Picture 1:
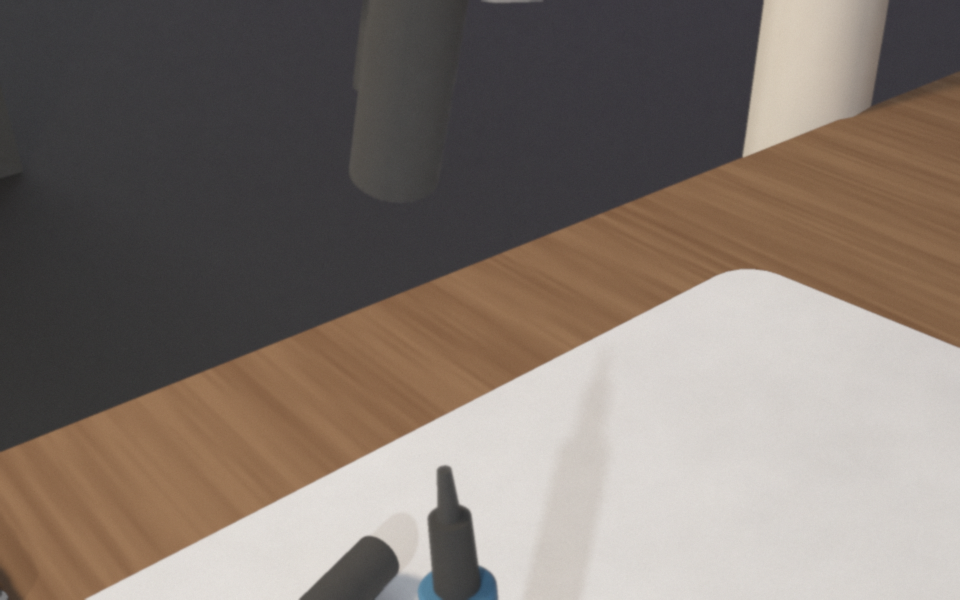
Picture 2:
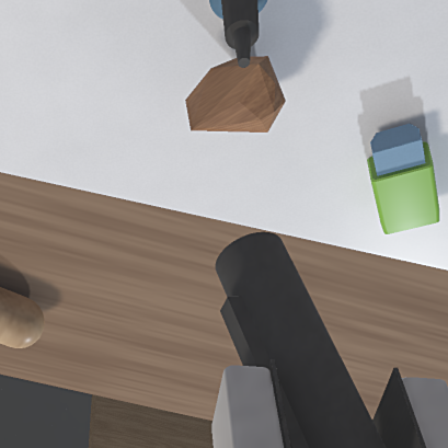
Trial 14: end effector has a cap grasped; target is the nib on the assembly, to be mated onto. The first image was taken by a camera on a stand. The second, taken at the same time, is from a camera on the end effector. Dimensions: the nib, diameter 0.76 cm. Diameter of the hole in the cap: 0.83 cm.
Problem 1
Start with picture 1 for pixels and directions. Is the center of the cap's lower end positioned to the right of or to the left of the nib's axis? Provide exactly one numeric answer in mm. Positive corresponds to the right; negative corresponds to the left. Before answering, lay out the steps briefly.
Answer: Leading end at (393, 176), nib at (444, 469)
Gap along the axis ≈ 48.6 mm
Pushed straight on, it lands at (429, 474)
Its miss has a component of 15.6 px to the left
Scale that way ≈ 6.69 px/mm
Offset = 15.6 / 6.69 = 2.3 mm
So: -2.3
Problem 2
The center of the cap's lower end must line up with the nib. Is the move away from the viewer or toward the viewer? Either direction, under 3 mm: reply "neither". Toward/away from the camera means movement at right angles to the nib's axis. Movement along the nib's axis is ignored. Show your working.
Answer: Picture 1: leading end at (393, 176), nib at (444, 469)
Picture 2: leading end at (248, 255), nib at (244, 62)
Let g be the gap along the axis, d the offset away from picture 1's camera, and s the offset to the right in picture 1
s ≈ -2.3 mm
In picture 1 it looks 39.0 mm out along the axis: 0.81 g + 0.58 d = 39.0
In picture 2 it looks 30.3 mm out along the axis: 0.59 g - 0.7 d - 0.4 s = 30.3
Solving: g = 48.8 mm, d = -0.9 mm
So: neither
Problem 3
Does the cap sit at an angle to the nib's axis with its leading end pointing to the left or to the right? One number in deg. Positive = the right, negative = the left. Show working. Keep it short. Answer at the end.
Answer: Leading end at (393, 176)
20 mm back along its center line: (412, 44)
If it were straight, that would be at (376, 30)
The difference has a component of 34.2 px to the right
At about 8.05 px/mm, that's 34.2 / 8.05 = 4.2 mm
Its back end leans asin(4.2 / 20) = 12° that way, so its leading end points to the left
So: -12
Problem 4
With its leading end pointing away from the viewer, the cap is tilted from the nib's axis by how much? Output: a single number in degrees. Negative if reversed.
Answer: 12
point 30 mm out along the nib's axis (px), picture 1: (424, 294)
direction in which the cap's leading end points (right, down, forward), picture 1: [-0.16, 0.76, 0.63]
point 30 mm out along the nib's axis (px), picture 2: (251, 168)
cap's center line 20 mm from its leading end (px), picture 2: (293, 351)
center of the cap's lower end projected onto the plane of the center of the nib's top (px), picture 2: (236, 72)
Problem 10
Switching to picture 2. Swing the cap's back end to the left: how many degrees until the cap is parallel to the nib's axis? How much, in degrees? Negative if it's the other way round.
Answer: 17
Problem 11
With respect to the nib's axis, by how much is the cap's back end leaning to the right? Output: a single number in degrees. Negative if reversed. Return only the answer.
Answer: 17
